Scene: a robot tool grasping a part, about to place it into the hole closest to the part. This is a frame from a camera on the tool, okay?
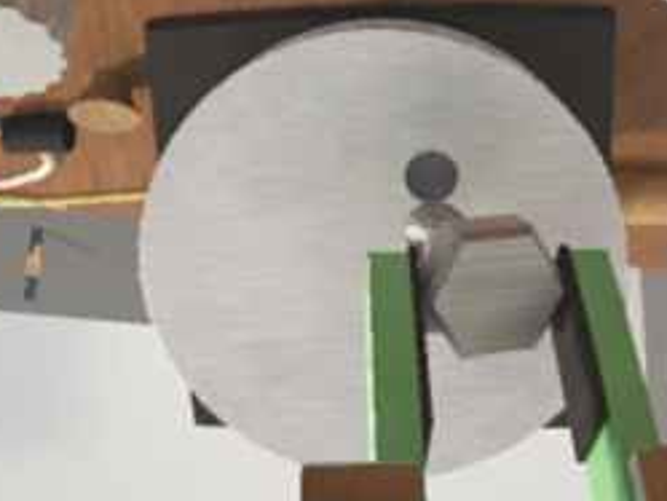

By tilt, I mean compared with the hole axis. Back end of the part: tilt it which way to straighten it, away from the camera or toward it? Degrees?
Away from the camera, 7°
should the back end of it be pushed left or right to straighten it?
left
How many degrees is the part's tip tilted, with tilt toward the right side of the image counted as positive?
-11°
